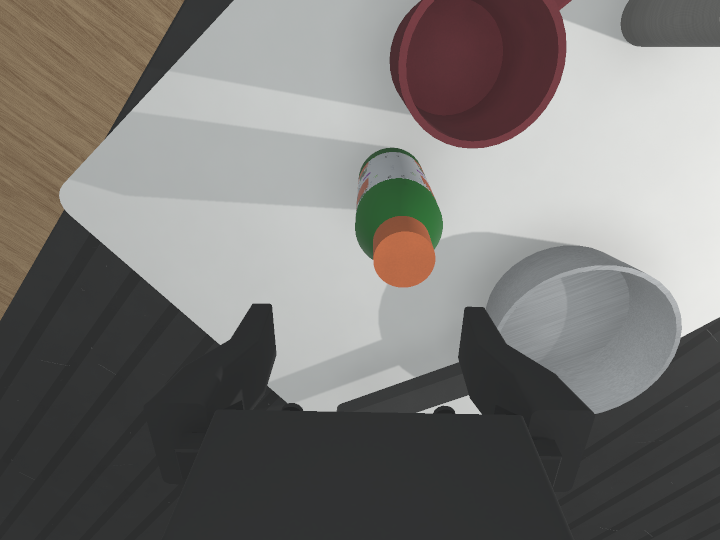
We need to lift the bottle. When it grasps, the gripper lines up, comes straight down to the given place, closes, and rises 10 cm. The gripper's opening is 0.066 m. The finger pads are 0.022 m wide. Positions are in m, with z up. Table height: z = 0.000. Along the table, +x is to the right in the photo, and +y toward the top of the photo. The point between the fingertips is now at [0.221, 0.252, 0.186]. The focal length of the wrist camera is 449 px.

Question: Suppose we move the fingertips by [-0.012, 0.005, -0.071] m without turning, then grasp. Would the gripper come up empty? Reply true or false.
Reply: true
